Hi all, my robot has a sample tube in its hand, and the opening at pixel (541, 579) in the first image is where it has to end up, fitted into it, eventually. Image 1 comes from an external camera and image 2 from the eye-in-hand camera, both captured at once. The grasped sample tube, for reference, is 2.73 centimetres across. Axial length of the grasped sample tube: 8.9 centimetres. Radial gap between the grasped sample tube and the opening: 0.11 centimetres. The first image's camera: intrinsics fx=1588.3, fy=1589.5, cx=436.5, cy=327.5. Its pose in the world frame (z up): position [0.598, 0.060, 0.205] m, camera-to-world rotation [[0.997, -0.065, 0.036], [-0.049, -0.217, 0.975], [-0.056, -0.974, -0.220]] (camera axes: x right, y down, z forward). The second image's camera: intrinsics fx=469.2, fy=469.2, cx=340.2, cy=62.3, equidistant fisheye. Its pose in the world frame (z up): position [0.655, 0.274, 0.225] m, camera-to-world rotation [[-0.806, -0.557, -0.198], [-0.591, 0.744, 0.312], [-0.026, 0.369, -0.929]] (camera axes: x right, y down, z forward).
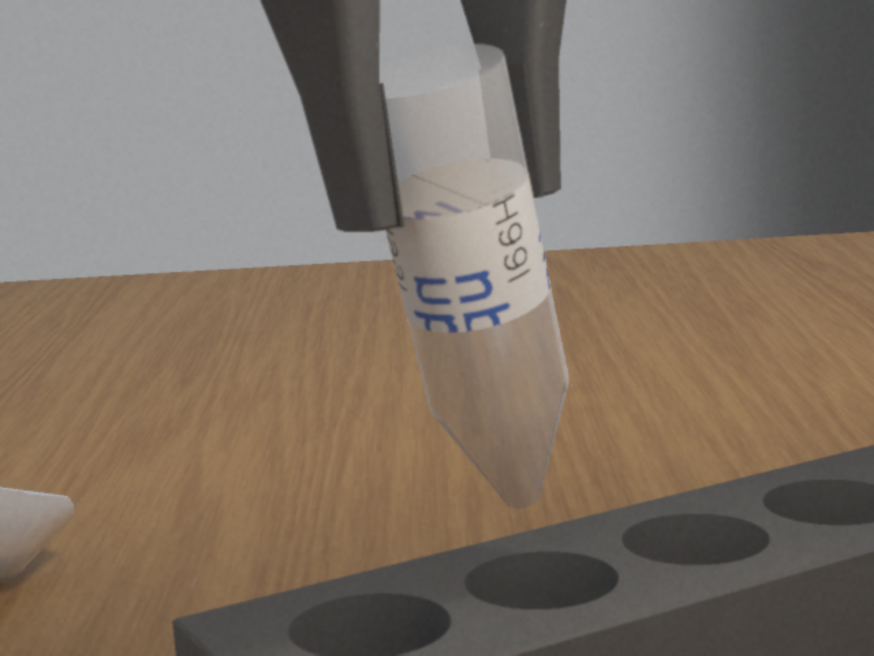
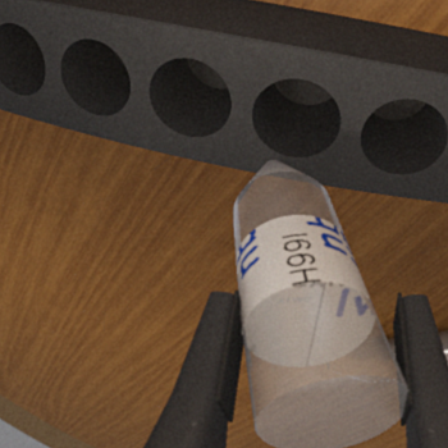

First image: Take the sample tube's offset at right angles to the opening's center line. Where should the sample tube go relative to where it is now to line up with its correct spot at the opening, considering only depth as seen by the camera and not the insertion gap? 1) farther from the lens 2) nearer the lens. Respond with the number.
2

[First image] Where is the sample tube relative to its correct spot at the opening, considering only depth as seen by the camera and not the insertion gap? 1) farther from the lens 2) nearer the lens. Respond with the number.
1

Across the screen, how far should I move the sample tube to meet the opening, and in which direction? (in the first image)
2.9 mm to the right

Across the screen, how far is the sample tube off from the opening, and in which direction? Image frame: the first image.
2.9 mm to the left

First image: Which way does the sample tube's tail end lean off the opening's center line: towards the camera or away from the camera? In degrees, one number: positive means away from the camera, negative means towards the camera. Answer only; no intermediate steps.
-13

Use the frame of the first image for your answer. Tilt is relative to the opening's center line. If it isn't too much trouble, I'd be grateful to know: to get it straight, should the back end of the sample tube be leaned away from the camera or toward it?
Away

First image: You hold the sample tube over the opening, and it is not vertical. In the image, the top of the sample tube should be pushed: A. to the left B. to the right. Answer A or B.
B

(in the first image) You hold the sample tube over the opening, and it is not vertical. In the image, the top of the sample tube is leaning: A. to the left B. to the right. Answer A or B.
A
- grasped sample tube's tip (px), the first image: [522, 498]
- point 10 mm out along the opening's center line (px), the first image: [539, 529]
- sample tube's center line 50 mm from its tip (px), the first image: [471, 270]
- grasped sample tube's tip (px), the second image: [273, 169]
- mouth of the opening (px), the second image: [296, 119]
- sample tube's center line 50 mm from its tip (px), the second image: [297, 275]
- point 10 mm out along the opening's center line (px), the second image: [292, 135]
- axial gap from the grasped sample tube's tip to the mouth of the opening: 11.7 mm
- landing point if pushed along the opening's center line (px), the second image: [278, 149]
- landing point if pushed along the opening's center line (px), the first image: [525, 554]
